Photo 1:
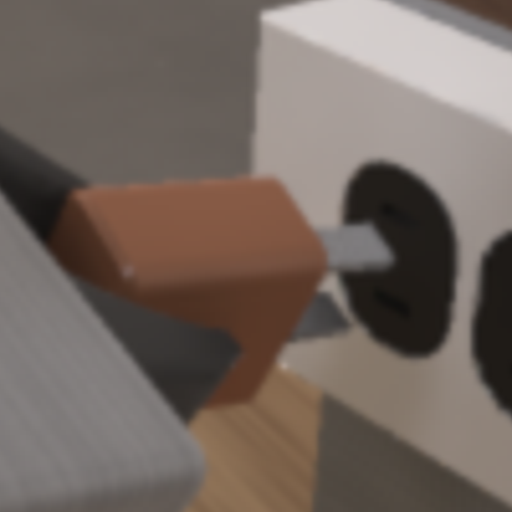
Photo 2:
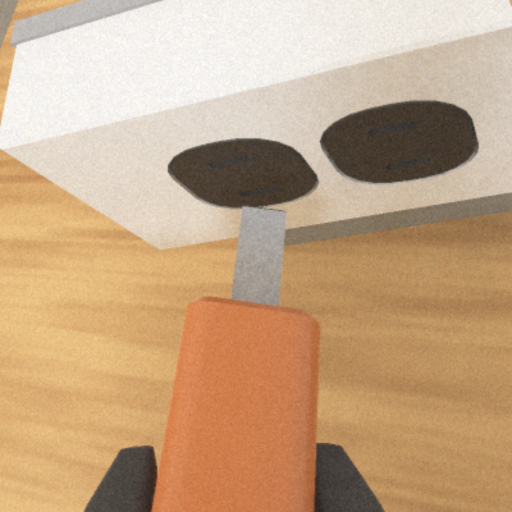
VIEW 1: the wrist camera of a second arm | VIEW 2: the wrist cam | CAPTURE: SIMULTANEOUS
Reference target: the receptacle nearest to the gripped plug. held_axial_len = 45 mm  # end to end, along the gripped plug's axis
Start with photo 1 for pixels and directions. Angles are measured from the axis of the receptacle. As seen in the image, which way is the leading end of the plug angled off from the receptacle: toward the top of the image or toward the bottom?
bottom
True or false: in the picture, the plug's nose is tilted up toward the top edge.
False
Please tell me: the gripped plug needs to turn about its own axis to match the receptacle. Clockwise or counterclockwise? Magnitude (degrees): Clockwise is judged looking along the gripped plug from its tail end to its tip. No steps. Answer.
23° counterclockwise
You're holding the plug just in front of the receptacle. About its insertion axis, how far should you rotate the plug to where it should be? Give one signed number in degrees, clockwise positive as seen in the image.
-23°
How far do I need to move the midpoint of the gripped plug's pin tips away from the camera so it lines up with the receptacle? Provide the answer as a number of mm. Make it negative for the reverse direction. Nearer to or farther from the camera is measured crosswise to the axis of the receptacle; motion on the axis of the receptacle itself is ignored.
3
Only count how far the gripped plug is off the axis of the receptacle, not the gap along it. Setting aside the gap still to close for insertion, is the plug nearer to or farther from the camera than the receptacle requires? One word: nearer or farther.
nearer
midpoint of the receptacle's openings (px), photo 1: (395, 260)
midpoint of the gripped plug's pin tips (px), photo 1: (361, 279)
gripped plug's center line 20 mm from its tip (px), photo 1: (236, 293)
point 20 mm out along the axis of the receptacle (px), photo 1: (284, 302)
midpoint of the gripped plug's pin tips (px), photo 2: (262, 229)
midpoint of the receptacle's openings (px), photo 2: (244, 177)
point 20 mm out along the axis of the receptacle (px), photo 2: (250, 305)
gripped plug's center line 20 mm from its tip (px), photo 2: (248, 370)
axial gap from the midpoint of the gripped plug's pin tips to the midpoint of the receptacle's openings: 10 mm
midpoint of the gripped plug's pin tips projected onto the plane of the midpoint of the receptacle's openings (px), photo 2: (259, 170)
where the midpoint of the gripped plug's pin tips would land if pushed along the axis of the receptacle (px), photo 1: (413, 259)
